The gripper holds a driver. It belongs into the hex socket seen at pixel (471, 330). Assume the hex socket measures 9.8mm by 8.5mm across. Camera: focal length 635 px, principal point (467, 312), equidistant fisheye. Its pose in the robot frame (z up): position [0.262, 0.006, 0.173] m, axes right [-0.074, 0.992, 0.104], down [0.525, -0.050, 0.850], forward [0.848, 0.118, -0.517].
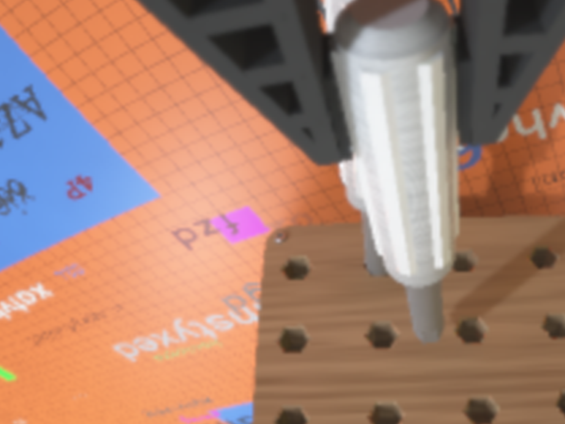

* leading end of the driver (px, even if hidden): (429, 330)
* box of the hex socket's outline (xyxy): [457, 318, 486, 342]
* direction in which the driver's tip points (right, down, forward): [0.00, 0.41, 0.91]
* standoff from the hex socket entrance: 7.5 mm
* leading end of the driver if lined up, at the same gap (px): (473, 317)
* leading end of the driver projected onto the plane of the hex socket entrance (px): (428, 343)
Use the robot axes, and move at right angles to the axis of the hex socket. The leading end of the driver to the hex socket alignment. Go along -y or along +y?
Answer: +y
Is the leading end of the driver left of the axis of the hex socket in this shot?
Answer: yes
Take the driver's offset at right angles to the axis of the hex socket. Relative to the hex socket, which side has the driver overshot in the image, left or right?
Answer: Left
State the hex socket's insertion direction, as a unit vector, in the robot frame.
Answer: [1.00, 0.00, 0.00]
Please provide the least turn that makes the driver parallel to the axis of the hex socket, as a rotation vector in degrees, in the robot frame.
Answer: [0, -7, -5]
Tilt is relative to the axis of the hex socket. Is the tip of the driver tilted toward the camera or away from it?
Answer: away
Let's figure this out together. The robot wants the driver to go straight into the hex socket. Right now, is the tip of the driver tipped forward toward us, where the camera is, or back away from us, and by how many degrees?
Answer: Back away from us, 8 degrees.
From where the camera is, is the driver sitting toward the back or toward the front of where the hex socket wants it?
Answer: front
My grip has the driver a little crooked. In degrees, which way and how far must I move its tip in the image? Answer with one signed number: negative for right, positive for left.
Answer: 3°
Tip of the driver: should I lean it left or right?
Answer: Left.
